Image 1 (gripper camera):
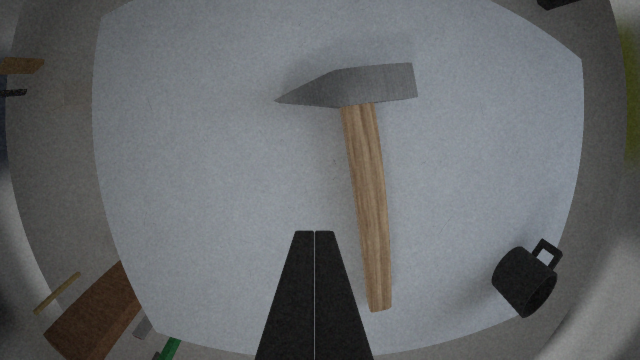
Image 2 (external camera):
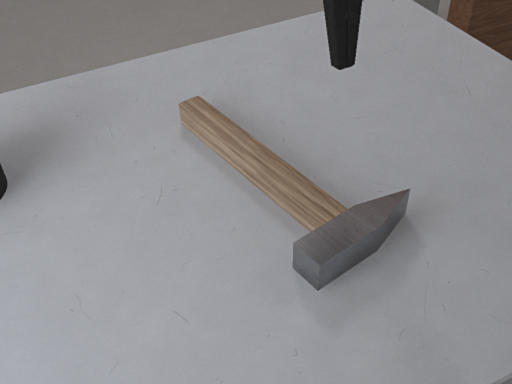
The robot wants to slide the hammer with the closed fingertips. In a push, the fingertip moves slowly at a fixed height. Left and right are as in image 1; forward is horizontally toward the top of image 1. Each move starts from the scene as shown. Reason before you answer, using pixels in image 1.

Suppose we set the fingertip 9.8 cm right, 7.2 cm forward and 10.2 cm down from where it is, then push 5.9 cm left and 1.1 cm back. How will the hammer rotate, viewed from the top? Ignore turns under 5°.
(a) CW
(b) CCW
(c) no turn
Center of mass: [360, 104]
Path: [429, 95] to [364, 102]
Looking along the push, its line passes 0.1 cm right of the center of mass.
That leaves almost no lever to turn it.
Answer: c

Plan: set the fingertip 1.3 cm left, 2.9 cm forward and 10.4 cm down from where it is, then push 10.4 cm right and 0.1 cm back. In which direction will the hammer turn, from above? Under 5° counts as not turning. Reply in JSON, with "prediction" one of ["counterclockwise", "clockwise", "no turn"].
Center of mass: [360, 104]
Path: [298, 142] to [419, 145]
Looking along the push, its line passes 3.2 cm right of the center of mass.
Pushing on the right turns it counterclockwise.
Answer: {"prediction": "counterclockwise"}

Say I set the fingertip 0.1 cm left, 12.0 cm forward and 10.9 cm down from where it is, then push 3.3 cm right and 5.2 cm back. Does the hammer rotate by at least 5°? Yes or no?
Center of mass: [360, 104]
Path: [313, 35] to [353, 94]
Looking along the push, its line passes 0.1 cm left of the center of mass.
That leaves almost no lever to turn it.
Answer: No

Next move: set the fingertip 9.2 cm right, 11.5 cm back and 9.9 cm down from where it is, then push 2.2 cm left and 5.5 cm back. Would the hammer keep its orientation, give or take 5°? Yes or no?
Center of mass: [360, 104]
Path: [402, 281] to [375, 317]
Looking along the push, its line passes 11.8 cm left of the center of mass.
The fingertip meets that side 57° from head-on, so it slides along it, and the force ends up near the center of mass.
Answer: Yes

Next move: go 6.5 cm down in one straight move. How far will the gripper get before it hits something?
Path of the gripper's tip: [314, 238] to [314, 190]
Height above the table: 11.4 cm to 4.9 cm
Nothing is in the way.
Answer: All the way

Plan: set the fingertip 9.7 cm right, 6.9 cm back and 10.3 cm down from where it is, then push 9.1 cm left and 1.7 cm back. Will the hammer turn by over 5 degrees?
Center of mass: [360, 104]
Path: [413, 243] to [322, 262]
Looking along the push, its line passes 13.8 cm left of the center of mass.
Pushing on the left turns it clockwise.
Answer: Yes
